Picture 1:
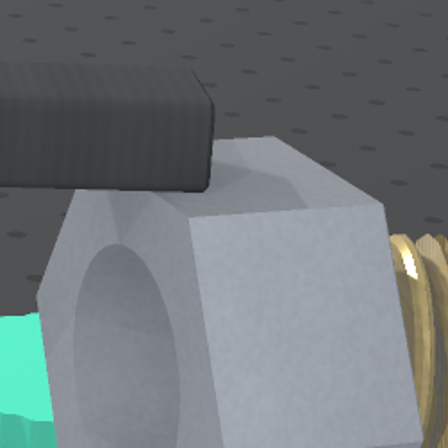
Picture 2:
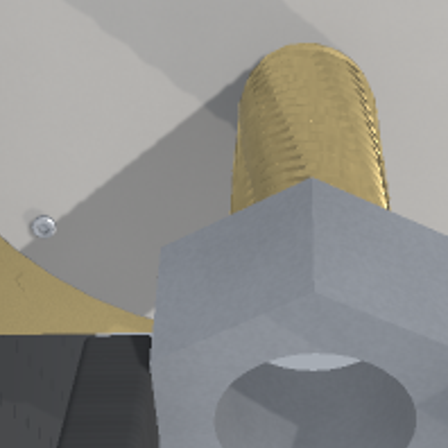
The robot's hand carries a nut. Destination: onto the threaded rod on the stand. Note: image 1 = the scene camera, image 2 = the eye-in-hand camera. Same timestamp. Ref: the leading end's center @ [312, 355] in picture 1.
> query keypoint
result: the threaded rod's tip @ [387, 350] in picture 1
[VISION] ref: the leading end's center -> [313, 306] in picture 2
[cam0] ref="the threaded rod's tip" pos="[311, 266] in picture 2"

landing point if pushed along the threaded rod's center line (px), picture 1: [391, 356]
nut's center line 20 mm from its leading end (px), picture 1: [128, 372]
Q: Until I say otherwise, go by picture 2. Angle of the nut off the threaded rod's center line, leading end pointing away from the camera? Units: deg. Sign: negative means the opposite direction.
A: -16
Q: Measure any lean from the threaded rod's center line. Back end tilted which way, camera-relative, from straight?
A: Away from the camera.
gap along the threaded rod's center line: 0.80 cm
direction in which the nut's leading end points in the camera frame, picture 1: [0.92, -0.03, 0.39]
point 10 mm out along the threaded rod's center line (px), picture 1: [288, 348]
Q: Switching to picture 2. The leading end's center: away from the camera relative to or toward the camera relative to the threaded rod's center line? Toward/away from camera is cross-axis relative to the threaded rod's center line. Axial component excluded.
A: away
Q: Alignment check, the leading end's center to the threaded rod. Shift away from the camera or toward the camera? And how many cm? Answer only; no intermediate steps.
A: toward, 0.19 cm
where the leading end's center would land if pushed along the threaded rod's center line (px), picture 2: [312, 279]
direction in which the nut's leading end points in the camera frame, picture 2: [-0.01, -0.71, 0.70]
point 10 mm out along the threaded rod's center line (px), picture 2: [312, 300]
